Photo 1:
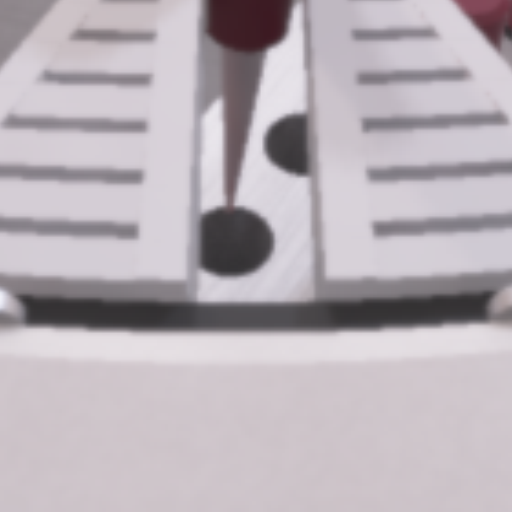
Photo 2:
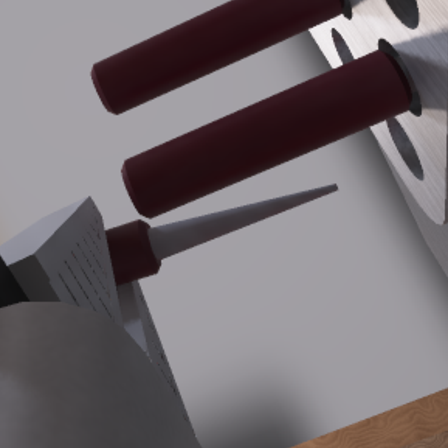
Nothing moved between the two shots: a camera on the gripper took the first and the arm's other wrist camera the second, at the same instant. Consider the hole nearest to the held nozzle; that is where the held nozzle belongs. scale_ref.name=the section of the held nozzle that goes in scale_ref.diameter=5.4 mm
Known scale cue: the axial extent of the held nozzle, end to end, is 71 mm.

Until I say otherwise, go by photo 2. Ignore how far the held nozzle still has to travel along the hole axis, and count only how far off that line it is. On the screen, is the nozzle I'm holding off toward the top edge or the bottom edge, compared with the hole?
bottom
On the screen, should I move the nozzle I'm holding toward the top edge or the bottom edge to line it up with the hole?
top
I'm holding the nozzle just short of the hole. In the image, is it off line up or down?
down
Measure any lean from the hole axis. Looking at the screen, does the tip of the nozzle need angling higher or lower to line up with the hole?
Higher
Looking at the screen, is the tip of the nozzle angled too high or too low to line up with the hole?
Too low
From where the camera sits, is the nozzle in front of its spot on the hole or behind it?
in front
